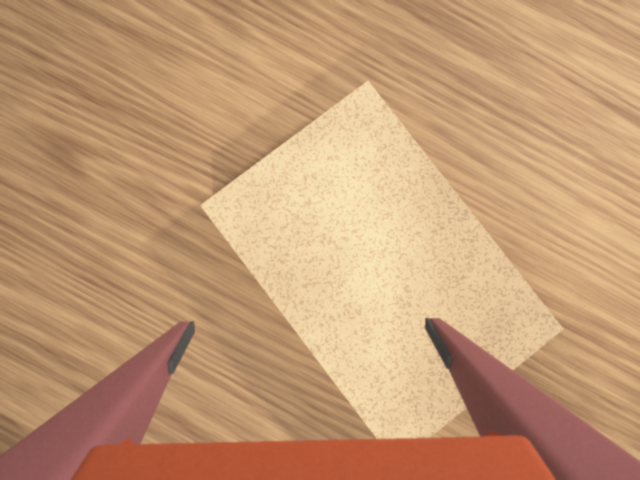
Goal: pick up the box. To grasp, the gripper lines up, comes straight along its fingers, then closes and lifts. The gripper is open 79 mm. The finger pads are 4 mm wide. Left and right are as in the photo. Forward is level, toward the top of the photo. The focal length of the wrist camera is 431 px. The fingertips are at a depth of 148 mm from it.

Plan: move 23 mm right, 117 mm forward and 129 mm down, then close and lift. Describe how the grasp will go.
It slips out as the fingers close.

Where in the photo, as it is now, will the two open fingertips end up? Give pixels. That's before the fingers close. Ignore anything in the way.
[285, 119] and [404, 119]

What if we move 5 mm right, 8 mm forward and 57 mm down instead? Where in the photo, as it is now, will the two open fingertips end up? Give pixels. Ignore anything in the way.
[237, 292] and [402, 290]

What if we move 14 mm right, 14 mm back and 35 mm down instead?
[249, 348] and [435, 345]

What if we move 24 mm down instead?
[211, 318] and [408, 315]

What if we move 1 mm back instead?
[194, 329] and [424, 325]
